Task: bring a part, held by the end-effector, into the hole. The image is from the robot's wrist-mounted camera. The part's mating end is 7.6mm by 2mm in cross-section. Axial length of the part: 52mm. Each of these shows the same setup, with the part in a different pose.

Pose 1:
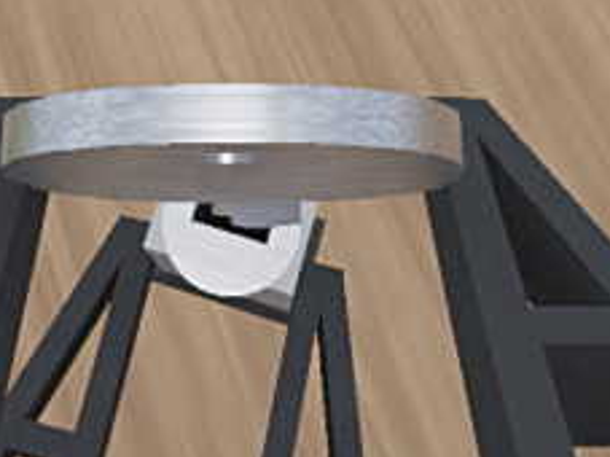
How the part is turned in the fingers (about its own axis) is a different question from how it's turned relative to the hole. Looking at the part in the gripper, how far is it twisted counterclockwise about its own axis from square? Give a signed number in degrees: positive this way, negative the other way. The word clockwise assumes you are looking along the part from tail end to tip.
0.1
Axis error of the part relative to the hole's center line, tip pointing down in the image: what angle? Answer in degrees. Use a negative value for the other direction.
-1.3
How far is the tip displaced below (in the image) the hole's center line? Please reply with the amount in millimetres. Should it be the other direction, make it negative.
0.5
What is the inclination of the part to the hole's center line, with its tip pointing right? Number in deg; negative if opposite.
2.1

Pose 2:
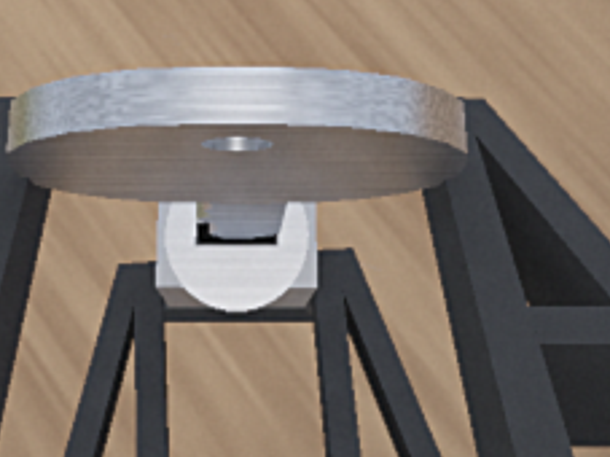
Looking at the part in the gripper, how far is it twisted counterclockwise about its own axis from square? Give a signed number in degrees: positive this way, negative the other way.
0.0
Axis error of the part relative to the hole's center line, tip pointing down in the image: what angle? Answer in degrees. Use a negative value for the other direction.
0.0
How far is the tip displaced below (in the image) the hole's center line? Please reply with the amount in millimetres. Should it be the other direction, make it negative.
0.0
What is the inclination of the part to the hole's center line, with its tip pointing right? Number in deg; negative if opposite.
0.0

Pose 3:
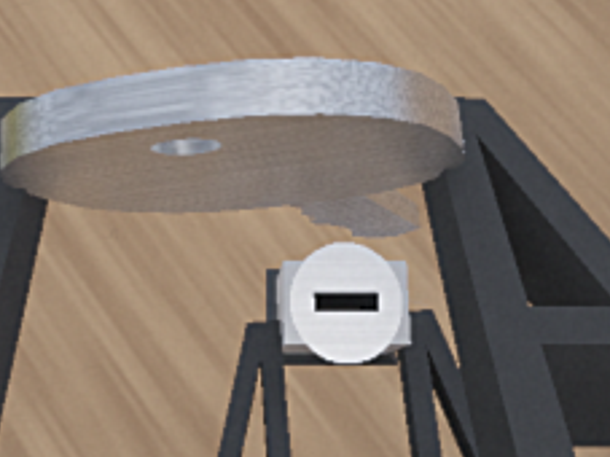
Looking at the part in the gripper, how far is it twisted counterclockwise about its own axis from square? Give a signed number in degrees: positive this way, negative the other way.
3.5
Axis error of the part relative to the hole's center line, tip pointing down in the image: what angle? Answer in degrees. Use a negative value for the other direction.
0.3
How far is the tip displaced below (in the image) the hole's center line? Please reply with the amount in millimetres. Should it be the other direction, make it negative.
-3.2
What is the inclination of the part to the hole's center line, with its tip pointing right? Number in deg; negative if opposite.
20.4

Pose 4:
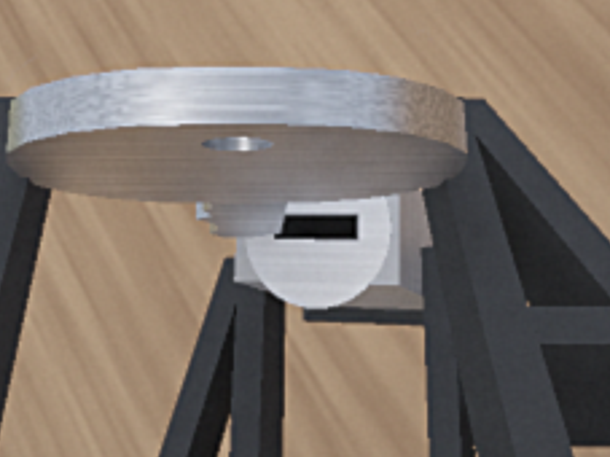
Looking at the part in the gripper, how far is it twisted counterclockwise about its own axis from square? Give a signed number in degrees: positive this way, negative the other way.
0.0
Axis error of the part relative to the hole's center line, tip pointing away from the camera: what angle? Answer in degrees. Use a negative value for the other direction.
18.0
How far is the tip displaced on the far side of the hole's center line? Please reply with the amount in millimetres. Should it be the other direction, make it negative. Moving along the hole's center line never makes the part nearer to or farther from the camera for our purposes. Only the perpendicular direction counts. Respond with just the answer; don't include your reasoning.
6.7

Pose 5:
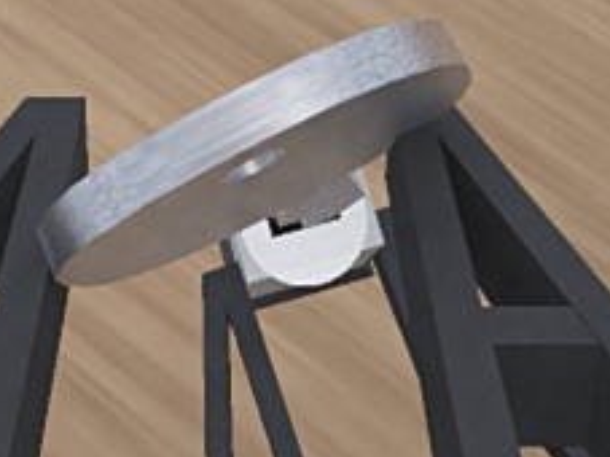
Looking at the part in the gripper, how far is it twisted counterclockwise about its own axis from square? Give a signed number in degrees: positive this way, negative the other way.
26.0
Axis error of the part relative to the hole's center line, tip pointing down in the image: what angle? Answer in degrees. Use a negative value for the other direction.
-2.9
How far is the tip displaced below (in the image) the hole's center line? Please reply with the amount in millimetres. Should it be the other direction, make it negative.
1.7
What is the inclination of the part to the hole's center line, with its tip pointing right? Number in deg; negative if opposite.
9.9
